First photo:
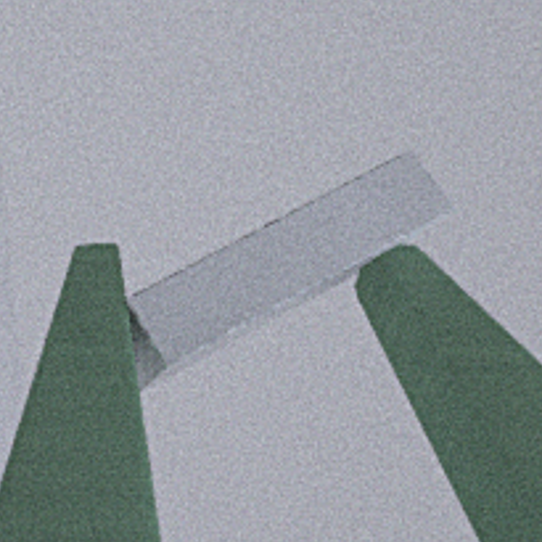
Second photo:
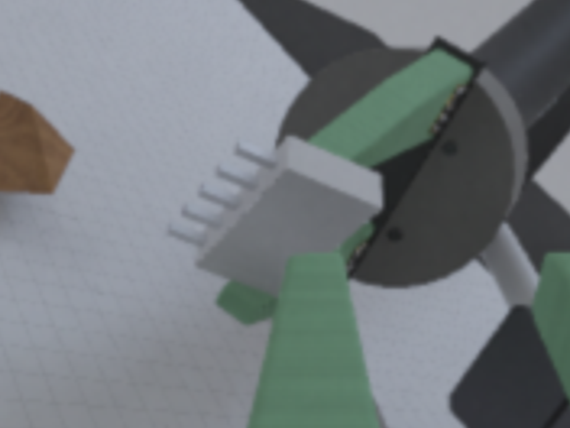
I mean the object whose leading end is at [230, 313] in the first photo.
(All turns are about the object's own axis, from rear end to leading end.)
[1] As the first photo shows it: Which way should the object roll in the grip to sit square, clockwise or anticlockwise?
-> clockwise
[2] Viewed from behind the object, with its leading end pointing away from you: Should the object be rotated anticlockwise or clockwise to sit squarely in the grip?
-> clockwise
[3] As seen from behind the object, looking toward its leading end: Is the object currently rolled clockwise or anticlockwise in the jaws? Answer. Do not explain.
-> anticlockwise
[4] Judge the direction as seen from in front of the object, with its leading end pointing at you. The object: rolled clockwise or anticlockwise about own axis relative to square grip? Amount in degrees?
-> clockwise, 28°
